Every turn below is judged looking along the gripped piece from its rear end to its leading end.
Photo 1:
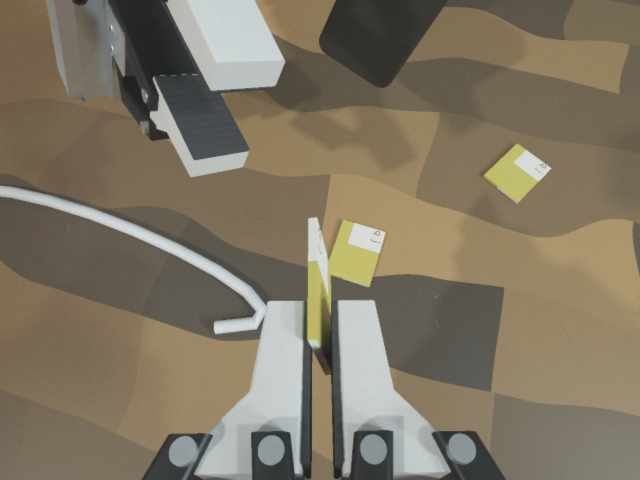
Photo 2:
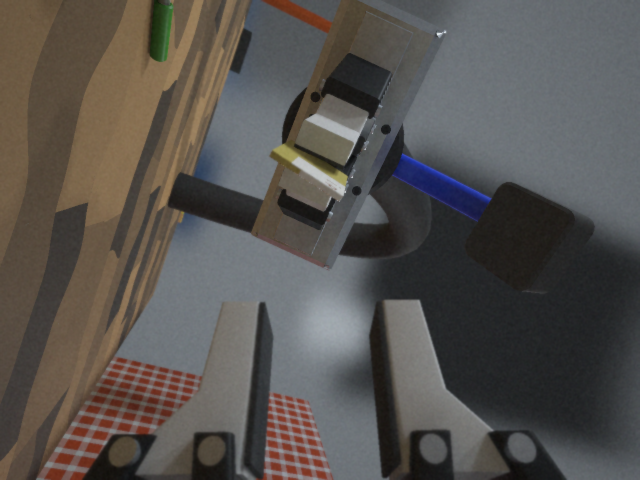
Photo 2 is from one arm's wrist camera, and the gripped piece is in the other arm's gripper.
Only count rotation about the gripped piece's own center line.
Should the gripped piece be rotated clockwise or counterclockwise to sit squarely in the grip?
clockwise
